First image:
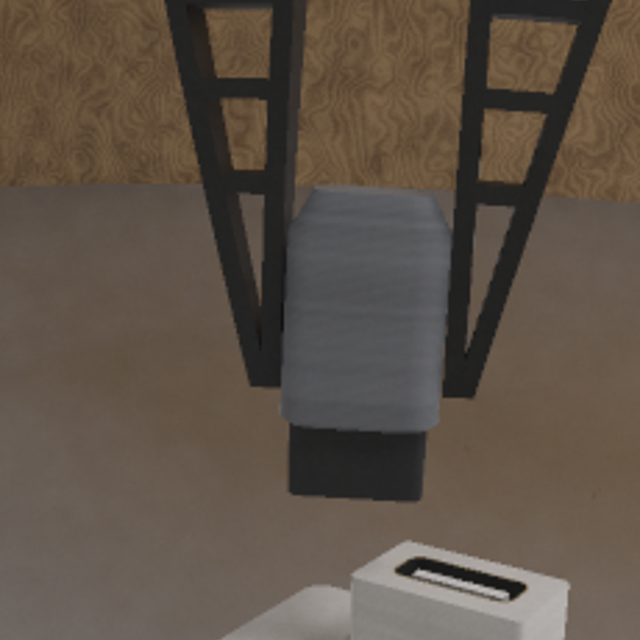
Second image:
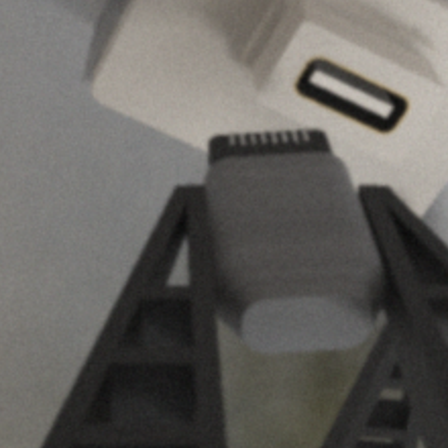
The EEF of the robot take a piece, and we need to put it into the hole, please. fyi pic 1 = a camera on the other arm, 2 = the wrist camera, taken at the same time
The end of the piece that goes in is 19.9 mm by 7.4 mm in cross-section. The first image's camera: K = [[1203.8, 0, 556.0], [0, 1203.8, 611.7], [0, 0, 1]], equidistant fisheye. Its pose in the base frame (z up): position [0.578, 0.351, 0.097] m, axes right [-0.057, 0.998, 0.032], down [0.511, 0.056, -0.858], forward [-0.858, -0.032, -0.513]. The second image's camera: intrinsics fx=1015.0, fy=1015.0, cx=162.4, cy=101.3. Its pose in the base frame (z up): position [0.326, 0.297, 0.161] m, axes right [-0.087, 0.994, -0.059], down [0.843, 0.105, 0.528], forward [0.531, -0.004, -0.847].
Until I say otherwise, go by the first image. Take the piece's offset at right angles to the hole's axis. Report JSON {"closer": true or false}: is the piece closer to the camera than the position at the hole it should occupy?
{"closer": true}

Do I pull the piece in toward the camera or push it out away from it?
Push it out away from the camera, 1.9 mm.

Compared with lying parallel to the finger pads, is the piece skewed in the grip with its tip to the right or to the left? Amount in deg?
Left, 1°

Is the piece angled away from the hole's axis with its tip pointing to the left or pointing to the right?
Left

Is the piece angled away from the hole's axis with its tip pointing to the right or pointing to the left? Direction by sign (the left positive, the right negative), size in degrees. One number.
2

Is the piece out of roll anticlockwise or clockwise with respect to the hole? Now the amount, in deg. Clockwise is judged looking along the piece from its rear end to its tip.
Anticlockwise, 30°

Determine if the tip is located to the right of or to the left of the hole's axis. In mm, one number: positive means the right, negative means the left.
-16.3

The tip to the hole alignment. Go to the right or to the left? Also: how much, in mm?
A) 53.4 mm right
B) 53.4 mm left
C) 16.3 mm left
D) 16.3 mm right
D

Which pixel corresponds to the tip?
(355, 490)

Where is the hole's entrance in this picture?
(460, 578)

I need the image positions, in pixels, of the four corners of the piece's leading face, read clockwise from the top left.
(291, 478), (422, 486), (421, 503), (285, 495)

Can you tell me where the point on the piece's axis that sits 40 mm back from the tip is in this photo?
(372, 220)

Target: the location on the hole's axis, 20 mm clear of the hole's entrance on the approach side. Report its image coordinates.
(466, 455)

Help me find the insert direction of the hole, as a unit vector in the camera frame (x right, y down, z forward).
[-0.08, 0.90, 0.42]

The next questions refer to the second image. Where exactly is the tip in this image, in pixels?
(267, 150)

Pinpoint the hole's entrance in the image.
(352, 96)

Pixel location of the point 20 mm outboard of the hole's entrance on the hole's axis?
(371, 150)

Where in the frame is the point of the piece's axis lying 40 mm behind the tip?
(302, 303)

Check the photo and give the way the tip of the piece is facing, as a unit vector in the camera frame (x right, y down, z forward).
[-0.02, -0.46, 0.89]

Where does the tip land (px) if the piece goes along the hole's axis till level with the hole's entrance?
(260, 110)

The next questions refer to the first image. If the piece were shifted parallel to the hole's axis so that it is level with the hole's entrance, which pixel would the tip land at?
(354, 581)
